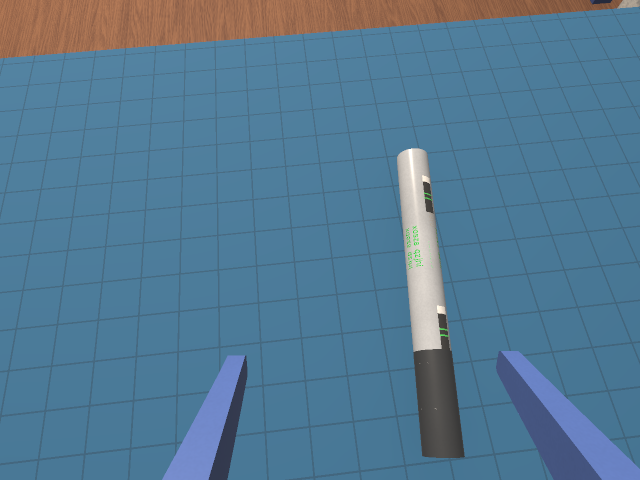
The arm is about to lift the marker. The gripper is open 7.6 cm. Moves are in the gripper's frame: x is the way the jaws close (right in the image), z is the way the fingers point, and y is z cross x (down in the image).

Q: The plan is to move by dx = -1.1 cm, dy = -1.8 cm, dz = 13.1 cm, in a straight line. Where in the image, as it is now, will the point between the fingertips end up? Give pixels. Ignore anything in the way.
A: (325, 191)

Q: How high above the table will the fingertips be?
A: -1.8 cm

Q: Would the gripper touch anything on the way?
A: Yes
